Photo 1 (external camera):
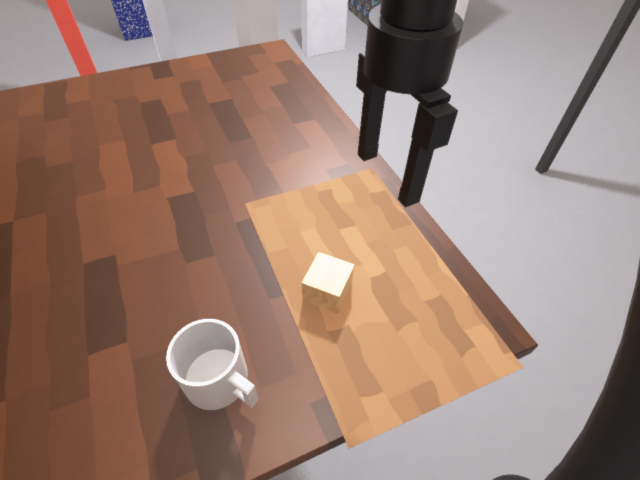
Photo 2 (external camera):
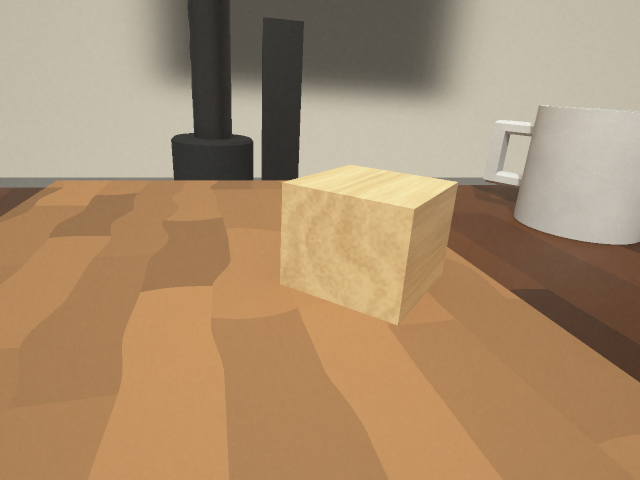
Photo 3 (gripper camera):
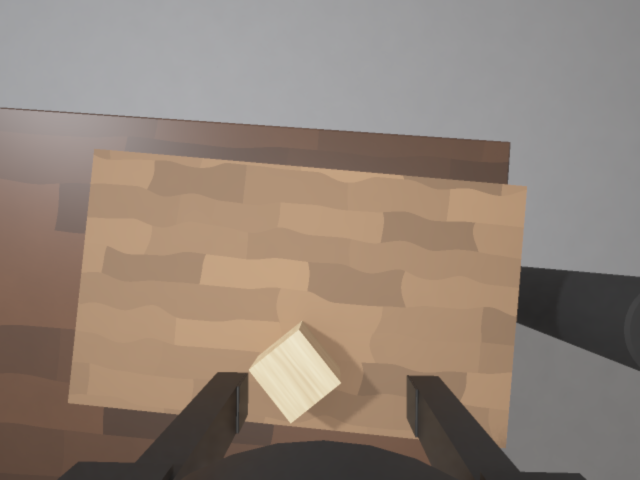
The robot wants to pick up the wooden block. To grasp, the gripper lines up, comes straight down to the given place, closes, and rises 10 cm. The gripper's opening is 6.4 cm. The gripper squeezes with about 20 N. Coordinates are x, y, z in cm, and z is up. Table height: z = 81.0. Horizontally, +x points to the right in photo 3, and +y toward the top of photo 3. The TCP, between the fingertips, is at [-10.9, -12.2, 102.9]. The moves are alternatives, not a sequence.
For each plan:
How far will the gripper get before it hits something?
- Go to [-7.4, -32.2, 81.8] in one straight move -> About 27.1 cm
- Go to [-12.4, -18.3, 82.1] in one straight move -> About 18.3 cm
